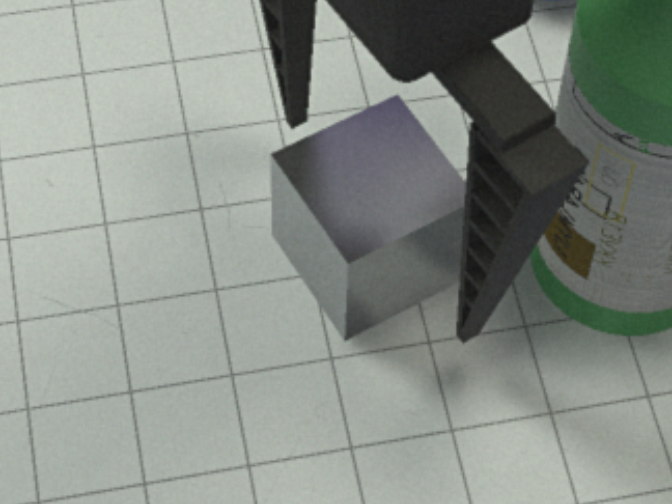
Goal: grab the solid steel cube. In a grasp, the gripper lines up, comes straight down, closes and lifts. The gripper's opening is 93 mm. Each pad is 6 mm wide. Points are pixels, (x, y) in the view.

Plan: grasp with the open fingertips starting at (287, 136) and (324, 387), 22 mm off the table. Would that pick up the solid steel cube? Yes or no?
No
